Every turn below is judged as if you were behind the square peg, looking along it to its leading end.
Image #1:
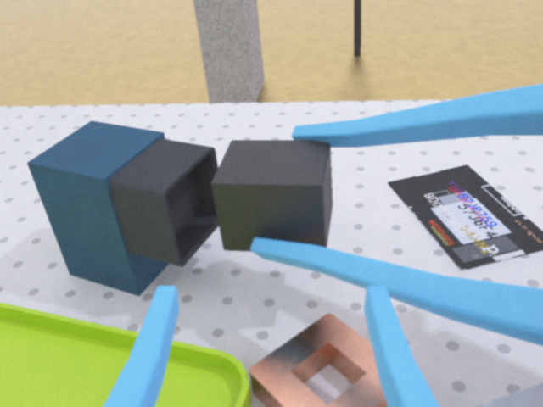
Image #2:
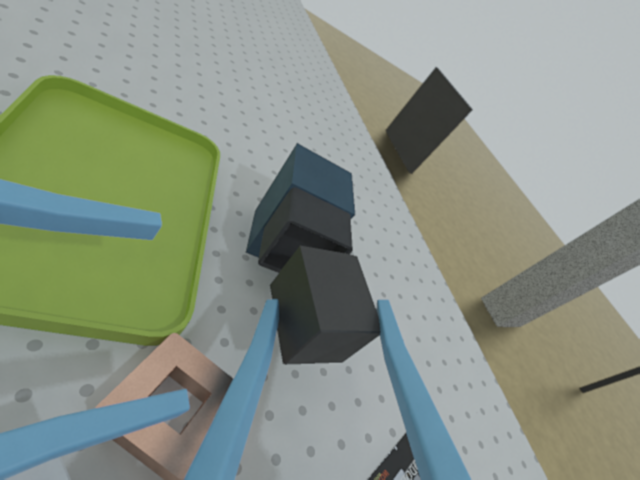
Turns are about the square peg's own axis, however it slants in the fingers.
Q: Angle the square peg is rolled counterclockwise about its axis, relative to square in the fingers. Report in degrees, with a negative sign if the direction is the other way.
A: -32
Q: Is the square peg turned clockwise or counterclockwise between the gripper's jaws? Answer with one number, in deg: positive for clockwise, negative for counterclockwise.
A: 32
